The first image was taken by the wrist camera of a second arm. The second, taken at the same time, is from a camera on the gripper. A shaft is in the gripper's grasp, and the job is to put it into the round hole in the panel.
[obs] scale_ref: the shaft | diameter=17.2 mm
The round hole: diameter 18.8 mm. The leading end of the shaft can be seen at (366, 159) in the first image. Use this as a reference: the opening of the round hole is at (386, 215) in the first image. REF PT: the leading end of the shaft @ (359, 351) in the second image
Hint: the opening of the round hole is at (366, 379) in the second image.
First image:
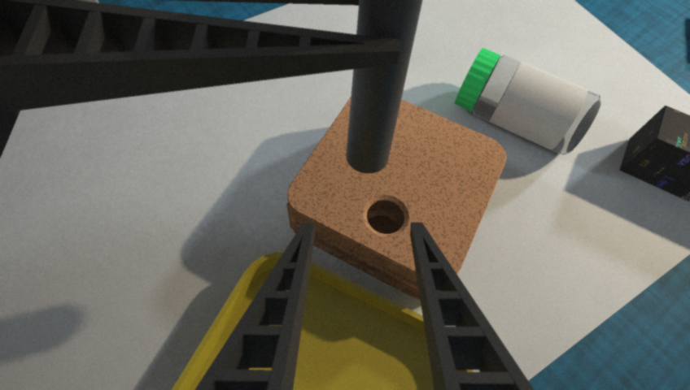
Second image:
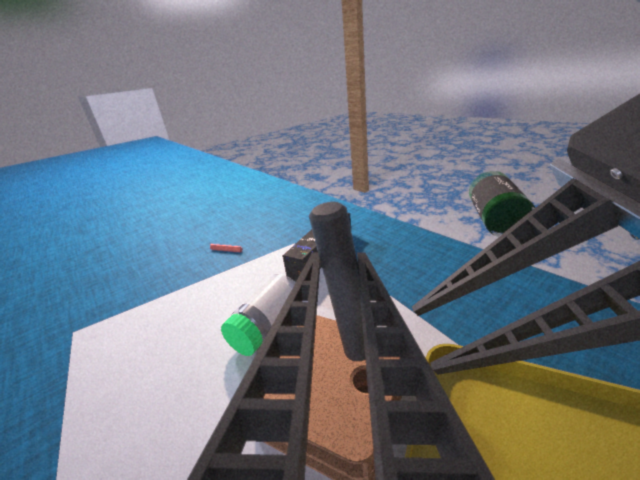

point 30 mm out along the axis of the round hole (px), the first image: (395, 185)
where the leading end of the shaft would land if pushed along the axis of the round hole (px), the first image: (358, 207)
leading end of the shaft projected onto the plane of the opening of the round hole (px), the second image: (362, 398)

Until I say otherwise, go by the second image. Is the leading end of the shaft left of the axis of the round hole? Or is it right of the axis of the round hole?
left

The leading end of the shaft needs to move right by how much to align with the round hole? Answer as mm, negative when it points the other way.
3

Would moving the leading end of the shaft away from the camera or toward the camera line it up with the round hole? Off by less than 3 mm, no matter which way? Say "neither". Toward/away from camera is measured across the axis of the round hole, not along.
away

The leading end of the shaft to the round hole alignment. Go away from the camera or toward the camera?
away
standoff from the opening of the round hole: 44 mm
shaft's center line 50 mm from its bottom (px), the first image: (381, 58)

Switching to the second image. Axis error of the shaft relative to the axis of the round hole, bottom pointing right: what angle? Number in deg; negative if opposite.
6

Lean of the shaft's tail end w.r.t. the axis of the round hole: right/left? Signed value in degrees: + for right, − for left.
-6
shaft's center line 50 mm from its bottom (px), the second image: (343, 282)
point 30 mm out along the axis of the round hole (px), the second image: (364, 348)
